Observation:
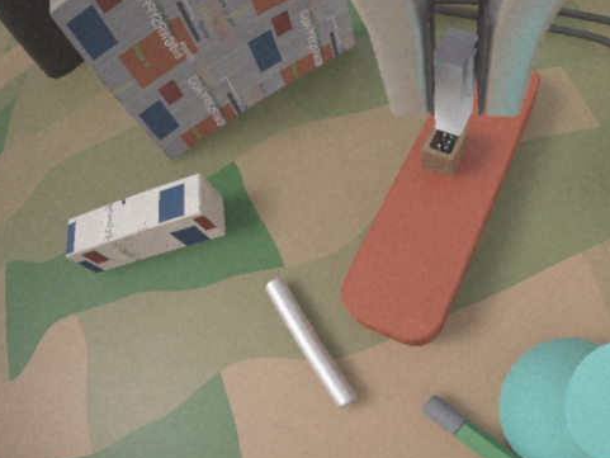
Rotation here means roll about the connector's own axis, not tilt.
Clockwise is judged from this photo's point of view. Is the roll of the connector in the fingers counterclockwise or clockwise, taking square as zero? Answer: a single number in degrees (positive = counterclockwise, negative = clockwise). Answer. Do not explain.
-22

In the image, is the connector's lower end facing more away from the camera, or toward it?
away
